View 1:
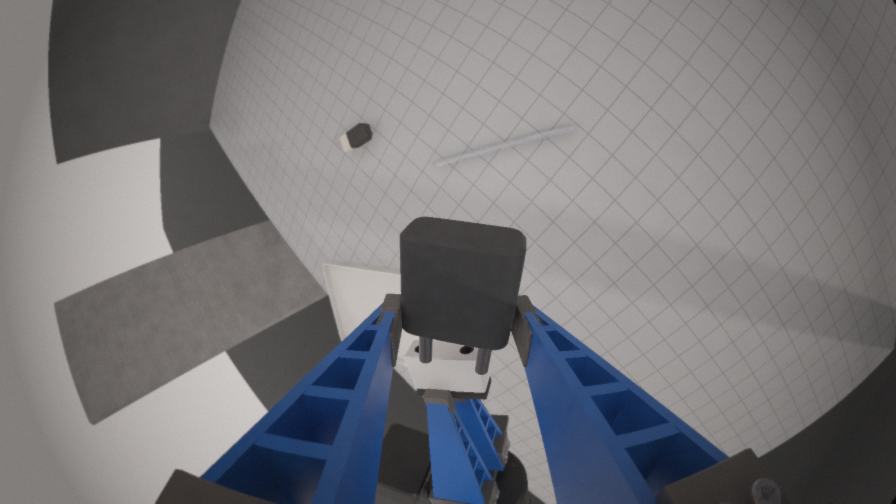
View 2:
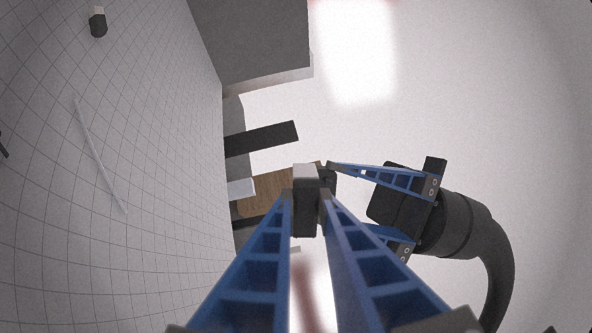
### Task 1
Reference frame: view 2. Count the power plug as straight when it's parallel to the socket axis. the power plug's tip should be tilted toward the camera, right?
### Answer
no

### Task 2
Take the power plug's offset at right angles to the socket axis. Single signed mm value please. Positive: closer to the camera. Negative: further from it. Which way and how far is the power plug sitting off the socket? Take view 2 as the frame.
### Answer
-12.8

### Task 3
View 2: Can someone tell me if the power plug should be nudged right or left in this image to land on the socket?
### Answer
It should be nudged left.
